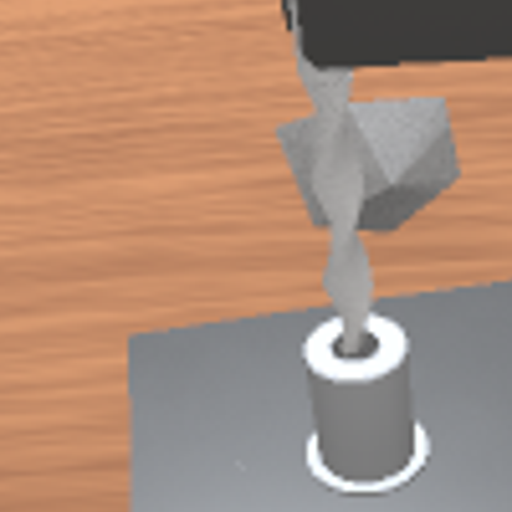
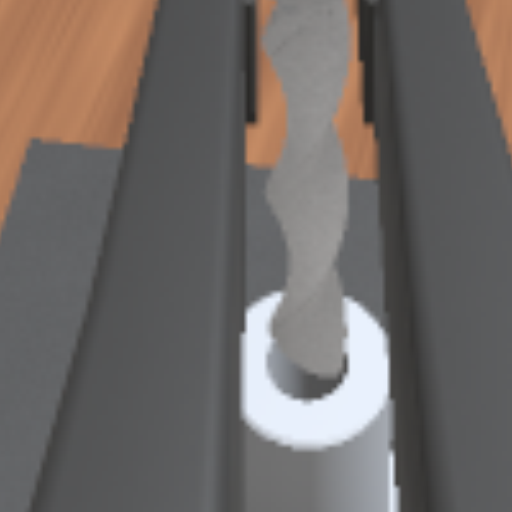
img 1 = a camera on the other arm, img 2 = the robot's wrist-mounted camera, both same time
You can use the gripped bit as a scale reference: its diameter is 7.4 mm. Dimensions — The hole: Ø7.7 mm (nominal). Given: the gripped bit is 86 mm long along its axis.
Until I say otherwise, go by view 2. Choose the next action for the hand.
It's lined up and straight, so push it straight in.
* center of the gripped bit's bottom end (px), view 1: (354, 339)
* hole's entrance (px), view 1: (355, 345)
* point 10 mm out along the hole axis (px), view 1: (350, 295)
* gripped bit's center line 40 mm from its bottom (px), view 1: (330, 119)
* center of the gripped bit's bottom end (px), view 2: (307, 351)
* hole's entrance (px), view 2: (307, 361)
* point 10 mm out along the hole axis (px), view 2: (306, 292)
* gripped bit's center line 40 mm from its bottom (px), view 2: (306, 44)
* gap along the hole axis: 1.3 mm
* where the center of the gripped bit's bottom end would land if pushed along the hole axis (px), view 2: (307, 360)
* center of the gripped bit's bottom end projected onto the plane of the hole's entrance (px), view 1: (354, 345)

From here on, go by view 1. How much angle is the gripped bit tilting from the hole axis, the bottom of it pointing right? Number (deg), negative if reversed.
0
